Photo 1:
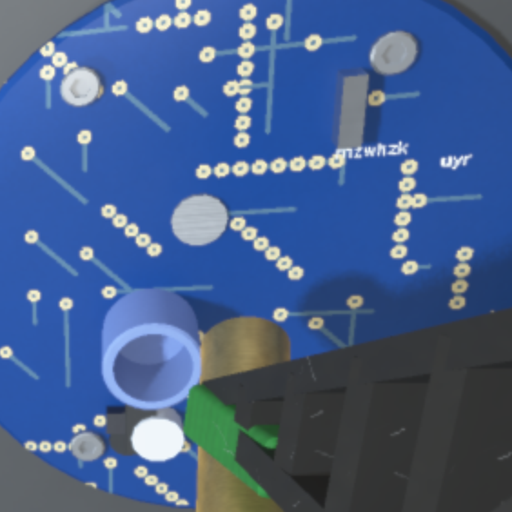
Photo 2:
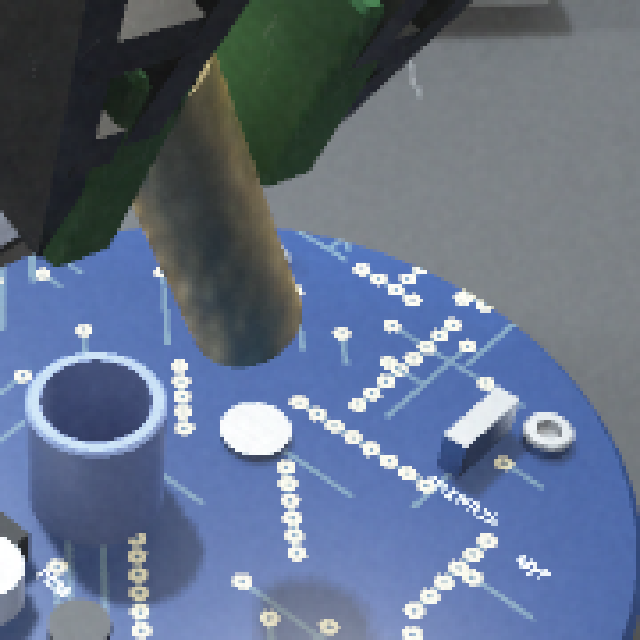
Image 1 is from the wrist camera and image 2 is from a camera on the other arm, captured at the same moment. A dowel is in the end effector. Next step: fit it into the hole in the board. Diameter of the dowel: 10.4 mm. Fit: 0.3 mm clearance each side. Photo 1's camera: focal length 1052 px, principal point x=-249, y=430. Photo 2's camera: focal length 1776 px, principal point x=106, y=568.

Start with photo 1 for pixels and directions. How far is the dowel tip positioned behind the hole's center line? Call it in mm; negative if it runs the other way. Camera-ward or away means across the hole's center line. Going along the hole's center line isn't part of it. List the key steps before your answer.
Photo 1: tip at x=244, y=340, hole at x=152, y=368
Photo 2: tip at x=249, y=324, hole at x=96, y=400
Let g be the gap along the axis, d the offset away from photo 1's camera, and s the offset to the right in photo 1
s ≈ 12.1 mm
In photo 1 it looks -2.6 mm out along the axis: 0.43 g + 0.9 d - 0.08 s = -2.6
In photo 2 it looks 7.0 mm out along the axis: 0.68 g - 0.61 d - 0.41 s = 7.0
Solving: g = 11.2 mm, d = -7.2 mm
Final answer: -7.2
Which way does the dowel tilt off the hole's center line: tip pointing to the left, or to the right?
right
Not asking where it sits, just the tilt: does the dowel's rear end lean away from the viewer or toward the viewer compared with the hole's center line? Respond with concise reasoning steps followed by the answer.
If it were straight, the dowel would be seen about 25° from end-on
It's seen about 45° from end-on
Its rear end leans 45 - 25 = 20° away from the viewer, so its tip points toward the viewer
Final answer: away
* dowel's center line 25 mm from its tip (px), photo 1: x=245, y=492
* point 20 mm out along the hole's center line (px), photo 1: x=157, y=434
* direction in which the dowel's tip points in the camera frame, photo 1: [0.28, -0.75, 0.60]
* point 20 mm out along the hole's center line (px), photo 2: x=97, y=245
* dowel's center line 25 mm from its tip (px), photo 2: x=182, y=158
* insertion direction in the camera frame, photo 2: [-0.01, 0.61, 0.79]
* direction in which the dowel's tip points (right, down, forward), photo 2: [0.28, 0.41, 0.87]
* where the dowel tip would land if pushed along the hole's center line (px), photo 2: x=240, y=407
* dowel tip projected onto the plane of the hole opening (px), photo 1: x=236, y=307
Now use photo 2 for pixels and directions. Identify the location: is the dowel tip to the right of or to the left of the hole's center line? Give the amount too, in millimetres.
right, 14.0 mm
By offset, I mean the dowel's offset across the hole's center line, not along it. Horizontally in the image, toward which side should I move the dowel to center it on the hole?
The left.
